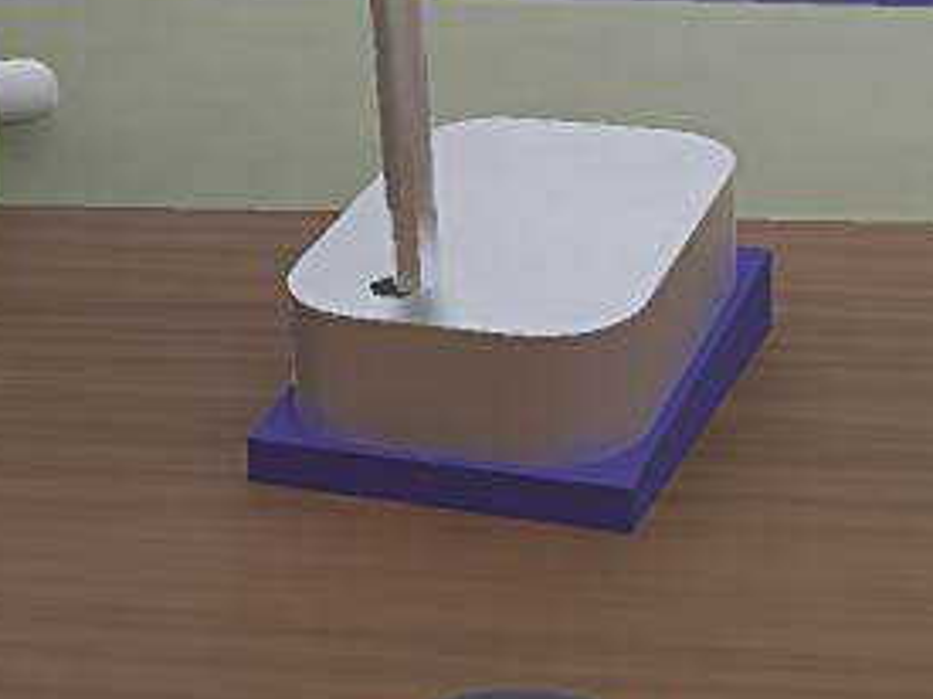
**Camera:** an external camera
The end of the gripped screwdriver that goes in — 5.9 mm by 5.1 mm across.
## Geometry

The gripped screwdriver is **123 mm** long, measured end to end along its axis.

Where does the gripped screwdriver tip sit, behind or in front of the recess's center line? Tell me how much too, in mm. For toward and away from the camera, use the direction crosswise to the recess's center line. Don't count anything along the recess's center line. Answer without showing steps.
2.8 mm in front
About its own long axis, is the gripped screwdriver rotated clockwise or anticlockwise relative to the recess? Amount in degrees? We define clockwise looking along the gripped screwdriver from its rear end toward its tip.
Can't tell exactly from this view: probably between 22° clockwise and 9° anticlockwise. I'd look again from closer, or from another side.
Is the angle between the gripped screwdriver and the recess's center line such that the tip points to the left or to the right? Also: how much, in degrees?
1° right
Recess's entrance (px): (395, 286)
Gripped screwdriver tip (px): (418, 284)
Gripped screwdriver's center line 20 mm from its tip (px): (405, 120)
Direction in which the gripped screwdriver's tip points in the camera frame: [0.10, 0.94, 0.33]
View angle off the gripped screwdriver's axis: 68°
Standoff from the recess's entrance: 1.4 mm
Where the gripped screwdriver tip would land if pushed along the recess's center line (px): (418, 295)
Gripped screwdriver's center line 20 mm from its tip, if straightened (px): (409, 122)
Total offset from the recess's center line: 3.8 mm
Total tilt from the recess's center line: 2°
